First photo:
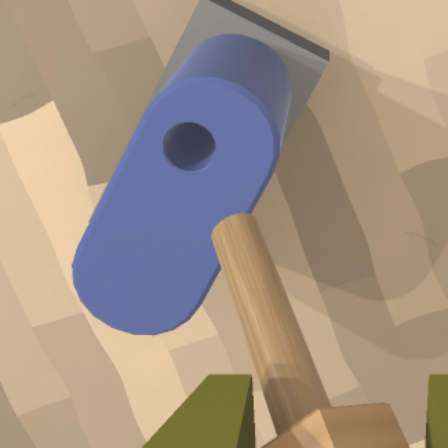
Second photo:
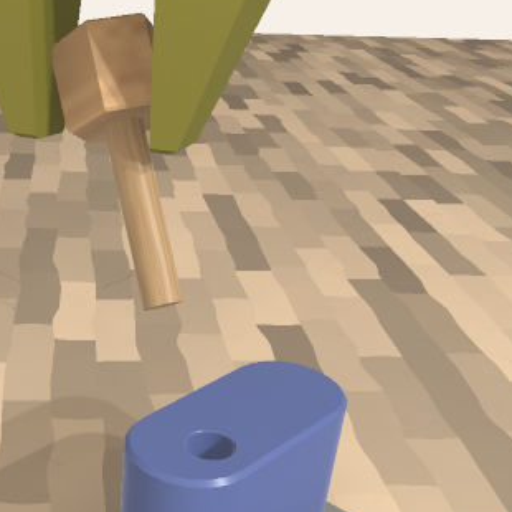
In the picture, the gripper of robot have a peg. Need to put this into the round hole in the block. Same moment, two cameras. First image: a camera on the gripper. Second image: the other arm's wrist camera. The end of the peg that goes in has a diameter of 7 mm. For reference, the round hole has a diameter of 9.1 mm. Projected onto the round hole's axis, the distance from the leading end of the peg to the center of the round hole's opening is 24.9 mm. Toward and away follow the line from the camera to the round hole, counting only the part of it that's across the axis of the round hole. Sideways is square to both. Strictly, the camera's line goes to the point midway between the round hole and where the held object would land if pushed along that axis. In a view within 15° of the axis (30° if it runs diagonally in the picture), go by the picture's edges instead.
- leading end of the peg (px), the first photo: [234, 230]
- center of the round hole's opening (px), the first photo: [189, 147]
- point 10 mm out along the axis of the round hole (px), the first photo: [177, 170]
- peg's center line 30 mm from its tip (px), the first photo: [308, 430]
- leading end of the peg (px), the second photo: [163, 305]
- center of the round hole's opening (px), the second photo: [210, 444]
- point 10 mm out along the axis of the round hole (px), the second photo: [215, 398]
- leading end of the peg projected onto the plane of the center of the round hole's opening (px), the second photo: [154, 424]
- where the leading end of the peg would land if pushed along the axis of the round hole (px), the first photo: [254, 162]

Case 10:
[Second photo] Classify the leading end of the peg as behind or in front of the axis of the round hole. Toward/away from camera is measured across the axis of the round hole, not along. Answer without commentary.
behind

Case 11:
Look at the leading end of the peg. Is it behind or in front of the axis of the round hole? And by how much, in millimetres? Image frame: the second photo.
behind, 4.7 mm

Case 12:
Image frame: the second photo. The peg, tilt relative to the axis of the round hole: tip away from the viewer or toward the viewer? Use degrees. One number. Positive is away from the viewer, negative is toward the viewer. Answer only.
-28.9

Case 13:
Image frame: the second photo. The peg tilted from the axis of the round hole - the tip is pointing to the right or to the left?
right

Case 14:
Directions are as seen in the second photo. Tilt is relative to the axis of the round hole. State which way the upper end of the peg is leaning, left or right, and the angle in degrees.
Left, 17.9 degrees

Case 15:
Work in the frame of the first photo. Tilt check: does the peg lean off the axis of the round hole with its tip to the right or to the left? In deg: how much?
left, 30.4°
